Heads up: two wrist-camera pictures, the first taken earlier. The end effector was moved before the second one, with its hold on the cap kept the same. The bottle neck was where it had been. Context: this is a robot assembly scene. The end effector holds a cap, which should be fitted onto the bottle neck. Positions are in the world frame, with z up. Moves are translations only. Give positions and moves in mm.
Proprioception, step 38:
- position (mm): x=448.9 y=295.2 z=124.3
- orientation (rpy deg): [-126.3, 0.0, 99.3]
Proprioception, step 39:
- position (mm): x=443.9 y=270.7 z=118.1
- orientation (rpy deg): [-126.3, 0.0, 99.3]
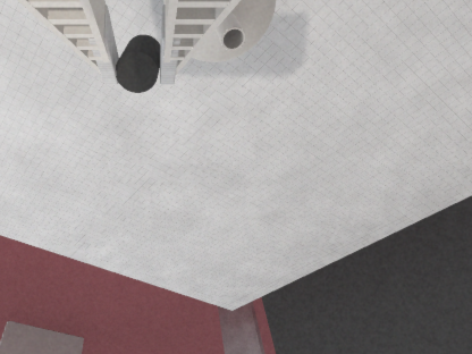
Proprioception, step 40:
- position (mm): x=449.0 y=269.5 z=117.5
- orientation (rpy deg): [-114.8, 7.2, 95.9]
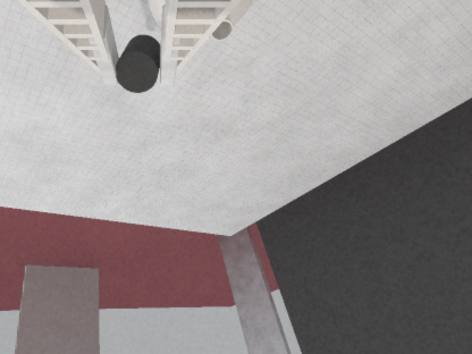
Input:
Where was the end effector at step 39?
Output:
x=443.9 y=270.7 z=118.1
